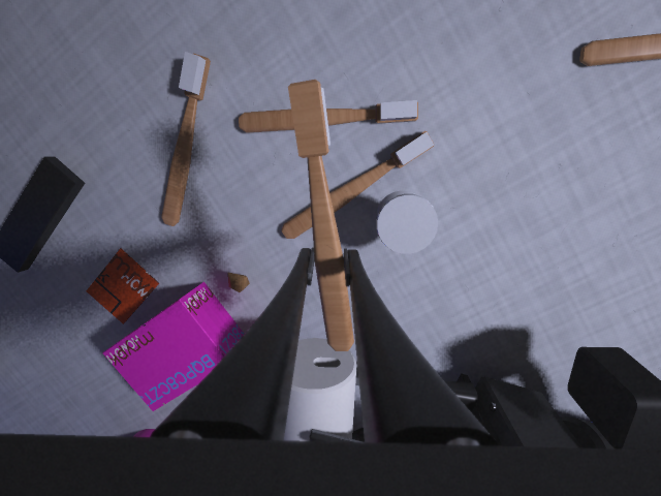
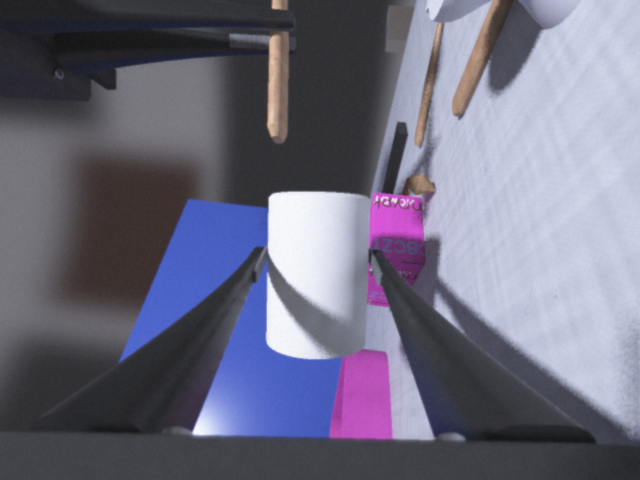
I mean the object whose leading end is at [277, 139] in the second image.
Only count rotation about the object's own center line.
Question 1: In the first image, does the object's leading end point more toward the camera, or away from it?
away

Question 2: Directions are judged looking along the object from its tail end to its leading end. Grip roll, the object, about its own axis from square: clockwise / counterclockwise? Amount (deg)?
12° clockwise

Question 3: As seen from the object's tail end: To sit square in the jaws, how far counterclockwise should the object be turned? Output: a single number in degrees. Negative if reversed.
+12

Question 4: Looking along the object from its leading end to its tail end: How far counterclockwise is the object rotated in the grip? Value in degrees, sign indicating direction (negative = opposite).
+12

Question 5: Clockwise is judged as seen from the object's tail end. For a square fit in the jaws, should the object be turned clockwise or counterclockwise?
counterclockwise
